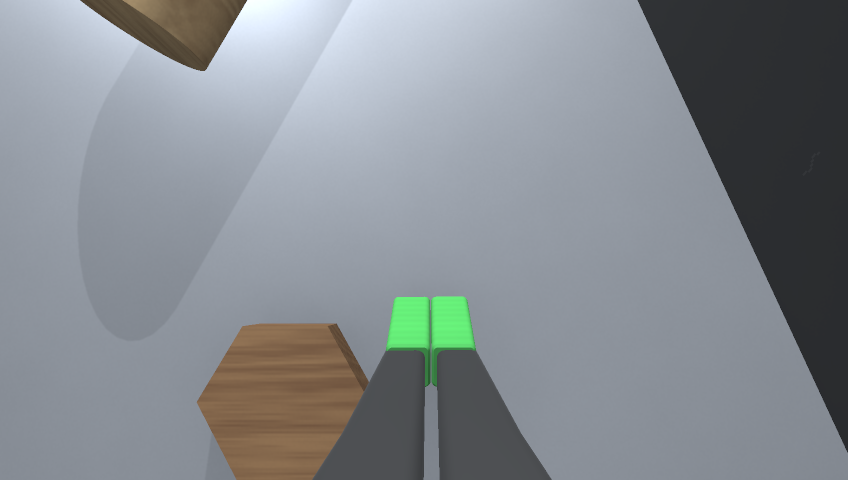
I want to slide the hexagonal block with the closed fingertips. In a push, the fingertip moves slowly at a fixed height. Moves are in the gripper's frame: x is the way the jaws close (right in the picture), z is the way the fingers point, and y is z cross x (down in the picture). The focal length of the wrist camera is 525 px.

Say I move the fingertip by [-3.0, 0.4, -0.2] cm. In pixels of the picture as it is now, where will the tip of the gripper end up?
[312, 331]

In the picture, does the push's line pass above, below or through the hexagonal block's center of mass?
Above it

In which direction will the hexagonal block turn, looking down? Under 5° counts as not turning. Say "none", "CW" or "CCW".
CCW
